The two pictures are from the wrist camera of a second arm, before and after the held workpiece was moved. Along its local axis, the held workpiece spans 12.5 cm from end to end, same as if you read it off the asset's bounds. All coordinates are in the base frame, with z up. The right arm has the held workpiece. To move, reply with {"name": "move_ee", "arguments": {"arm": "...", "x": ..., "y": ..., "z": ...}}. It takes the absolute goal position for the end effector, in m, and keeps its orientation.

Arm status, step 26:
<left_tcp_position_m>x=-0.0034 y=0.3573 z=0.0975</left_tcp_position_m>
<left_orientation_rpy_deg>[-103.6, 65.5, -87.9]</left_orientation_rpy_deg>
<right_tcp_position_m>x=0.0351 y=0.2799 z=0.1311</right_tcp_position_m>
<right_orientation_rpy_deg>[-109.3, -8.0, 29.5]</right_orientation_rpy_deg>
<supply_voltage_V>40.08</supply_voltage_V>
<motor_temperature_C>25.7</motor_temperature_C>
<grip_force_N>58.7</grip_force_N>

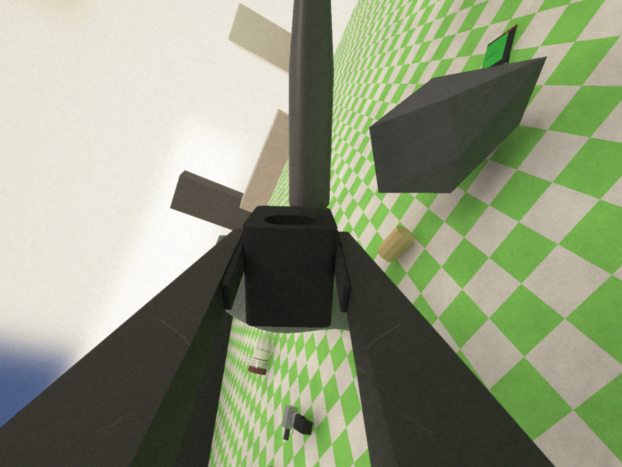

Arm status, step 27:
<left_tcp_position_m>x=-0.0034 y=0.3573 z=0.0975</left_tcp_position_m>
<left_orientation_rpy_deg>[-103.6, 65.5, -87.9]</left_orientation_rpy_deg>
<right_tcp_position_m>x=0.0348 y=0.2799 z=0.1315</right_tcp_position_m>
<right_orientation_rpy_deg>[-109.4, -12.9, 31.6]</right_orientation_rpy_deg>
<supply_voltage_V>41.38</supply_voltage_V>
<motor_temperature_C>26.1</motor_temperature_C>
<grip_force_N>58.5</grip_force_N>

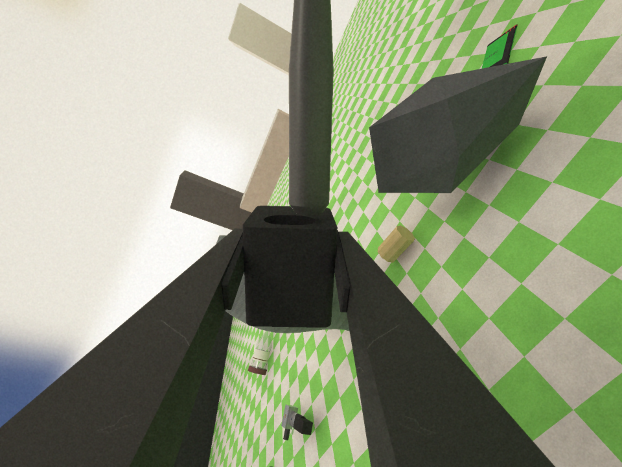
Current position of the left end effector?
x=-0.0034 y=0.3573 z=0.0975
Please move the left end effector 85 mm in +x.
{"name": "move_ee", "arguments": {"arm": "left", "x": 0.0816, "y": 0.3573, "z": 0.0975}}
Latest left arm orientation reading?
[-103.6, 65.5, -87.9]
